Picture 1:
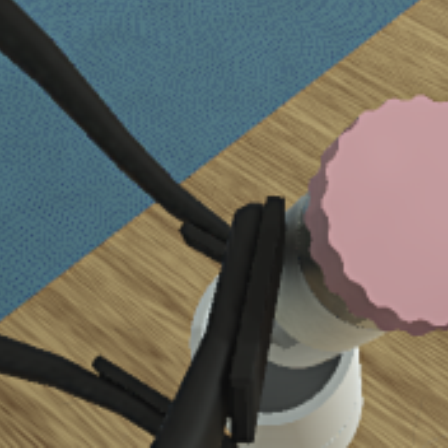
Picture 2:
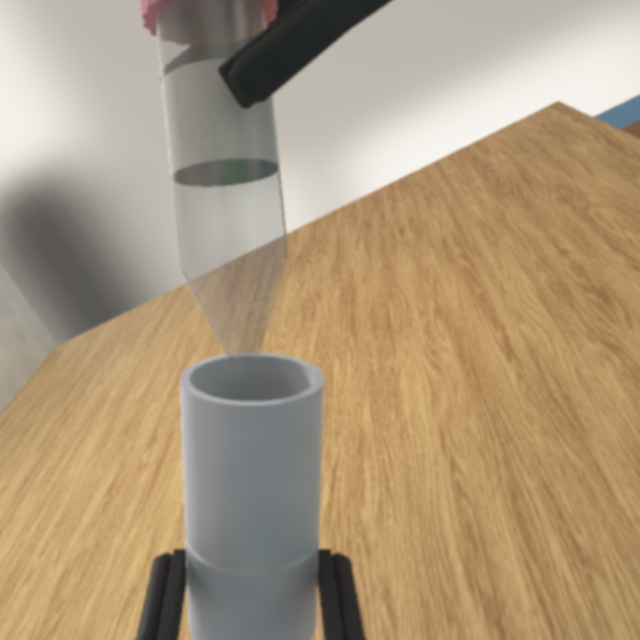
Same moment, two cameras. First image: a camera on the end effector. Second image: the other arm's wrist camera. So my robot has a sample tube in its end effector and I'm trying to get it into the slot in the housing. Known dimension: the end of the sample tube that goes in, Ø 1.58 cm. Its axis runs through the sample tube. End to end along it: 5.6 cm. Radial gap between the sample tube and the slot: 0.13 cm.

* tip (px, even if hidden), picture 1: (266, 314)
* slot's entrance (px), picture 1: (273, 333)
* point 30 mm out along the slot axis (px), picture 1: (250, 264)
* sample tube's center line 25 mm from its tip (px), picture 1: (325, 275)
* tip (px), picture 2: (244, 361)
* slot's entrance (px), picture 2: (252, 376)
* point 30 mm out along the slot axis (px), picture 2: (251, 168)
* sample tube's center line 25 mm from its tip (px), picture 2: (227, 189)
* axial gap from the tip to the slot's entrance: 2.9 mm
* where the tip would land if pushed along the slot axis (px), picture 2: (244, 380)
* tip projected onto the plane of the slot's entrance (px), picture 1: (268, 320)
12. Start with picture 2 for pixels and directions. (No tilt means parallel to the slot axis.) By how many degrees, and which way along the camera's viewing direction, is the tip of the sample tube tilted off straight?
20° toward the camera
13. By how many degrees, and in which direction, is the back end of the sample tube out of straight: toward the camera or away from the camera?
20°, away from the camera
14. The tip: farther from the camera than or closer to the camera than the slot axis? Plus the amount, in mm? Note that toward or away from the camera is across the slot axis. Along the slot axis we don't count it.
1.4 mm closer
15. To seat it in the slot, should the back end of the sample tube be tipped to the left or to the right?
right
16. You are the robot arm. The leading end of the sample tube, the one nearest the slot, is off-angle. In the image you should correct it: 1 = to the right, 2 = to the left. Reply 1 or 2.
2
